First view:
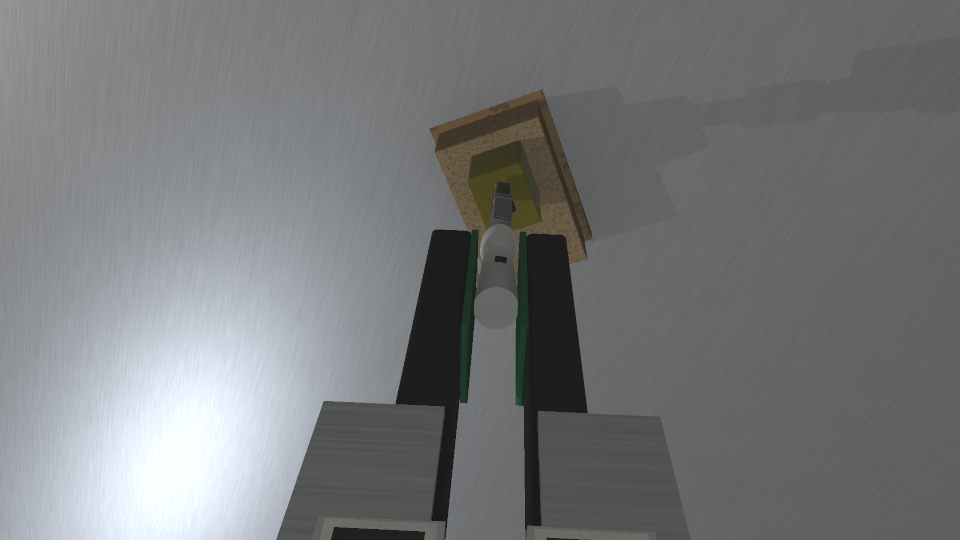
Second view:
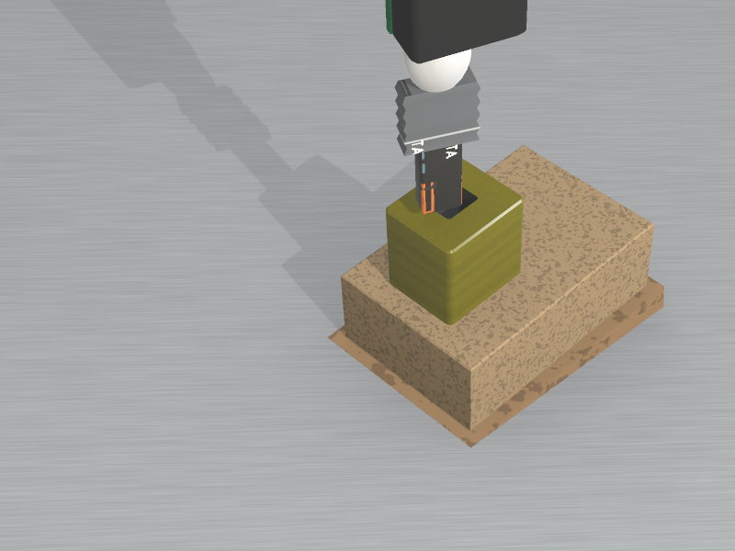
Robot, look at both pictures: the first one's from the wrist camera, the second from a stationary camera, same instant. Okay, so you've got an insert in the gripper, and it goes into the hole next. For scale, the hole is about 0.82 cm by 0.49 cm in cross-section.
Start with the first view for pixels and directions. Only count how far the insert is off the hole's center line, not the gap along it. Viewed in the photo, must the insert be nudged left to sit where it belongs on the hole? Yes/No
No
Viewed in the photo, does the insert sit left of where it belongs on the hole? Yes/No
Yes
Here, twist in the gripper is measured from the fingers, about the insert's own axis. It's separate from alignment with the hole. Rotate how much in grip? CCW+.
+7°
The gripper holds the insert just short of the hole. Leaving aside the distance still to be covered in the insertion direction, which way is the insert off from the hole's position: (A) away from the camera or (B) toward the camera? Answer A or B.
B
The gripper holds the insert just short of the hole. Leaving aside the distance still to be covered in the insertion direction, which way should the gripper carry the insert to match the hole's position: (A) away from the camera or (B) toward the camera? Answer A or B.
A
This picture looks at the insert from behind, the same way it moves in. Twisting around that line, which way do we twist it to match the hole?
Counterclockwise.
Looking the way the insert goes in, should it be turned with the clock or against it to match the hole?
Against it
